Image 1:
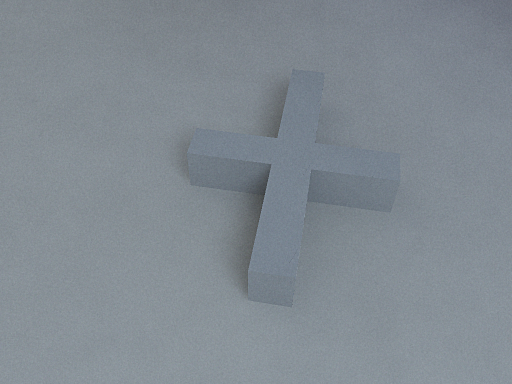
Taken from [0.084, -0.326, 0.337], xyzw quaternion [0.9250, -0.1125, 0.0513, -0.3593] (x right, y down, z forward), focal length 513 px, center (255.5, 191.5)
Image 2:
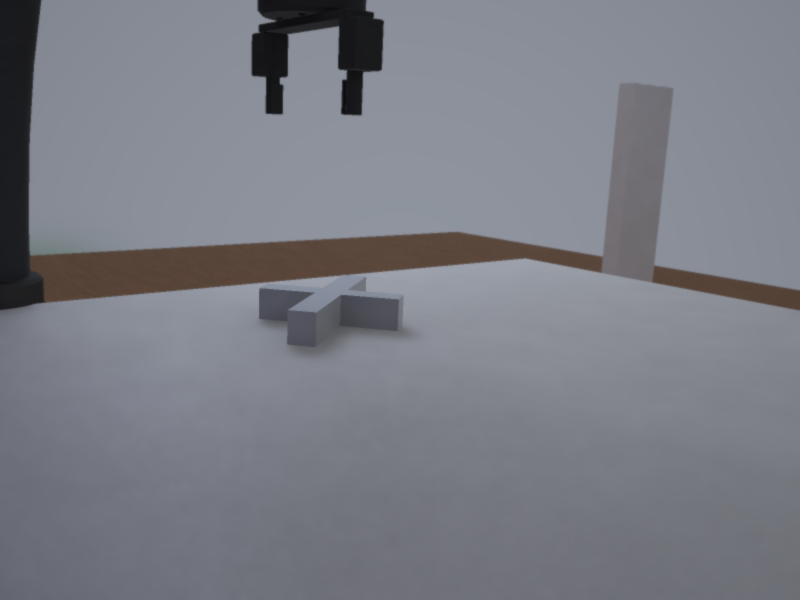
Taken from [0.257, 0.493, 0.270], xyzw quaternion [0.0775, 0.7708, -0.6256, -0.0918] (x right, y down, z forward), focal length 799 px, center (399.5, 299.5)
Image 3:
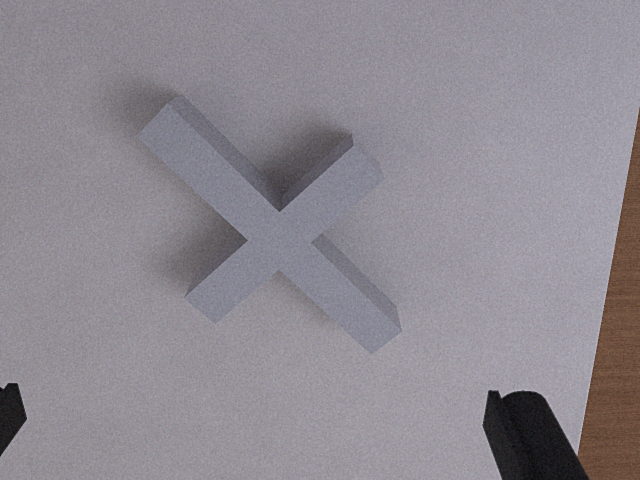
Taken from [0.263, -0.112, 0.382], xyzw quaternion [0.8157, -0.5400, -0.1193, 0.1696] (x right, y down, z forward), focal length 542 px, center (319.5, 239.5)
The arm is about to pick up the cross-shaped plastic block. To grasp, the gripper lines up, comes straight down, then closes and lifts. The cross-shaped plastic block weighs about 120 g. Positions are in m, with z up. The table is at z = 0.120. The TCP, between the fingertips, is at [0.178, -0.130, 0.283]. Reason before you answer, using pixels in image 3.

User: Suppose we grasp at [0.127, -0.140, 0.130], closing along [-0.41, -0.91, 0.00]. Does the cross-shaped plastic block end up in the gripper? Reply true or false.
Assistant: Open fingertips: [197, 211] and [340, 343]
Their height above the table: 0.010 m
Way in: clear.
The fingers overlap it by 0.016 m from their tips.
Width at the pads: 0.022 m
Once gripped, the pads press on it about 5° from head-on.
Weight: about 120 g
Center of mass: [281, 231], 0.025 m horizontally from the middle of where it's gripped
The pads can hold that.
Answer: true
